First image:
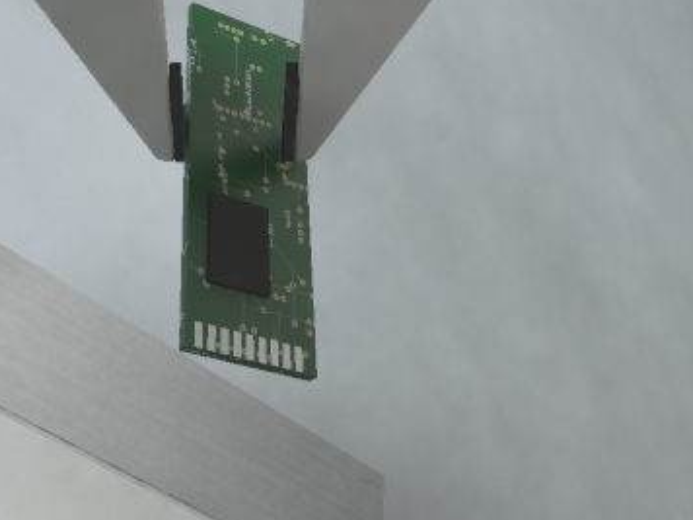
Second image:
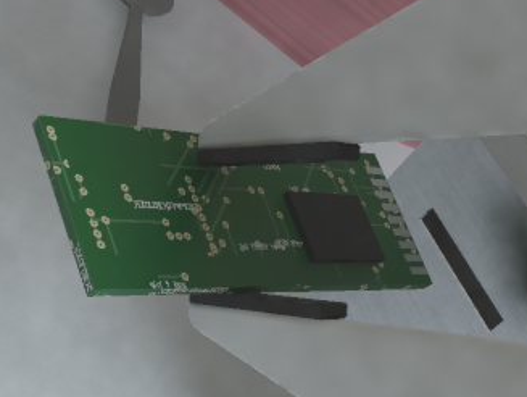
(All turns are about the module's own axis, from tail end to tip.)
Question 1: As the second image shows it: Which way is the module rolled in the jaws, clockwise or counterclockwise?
counterclockwise
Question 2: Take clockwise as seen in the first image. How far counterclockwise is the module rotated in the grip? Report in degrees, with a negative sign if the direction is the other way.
-32
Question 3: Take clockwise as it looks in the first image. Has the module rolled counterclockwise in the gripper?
no
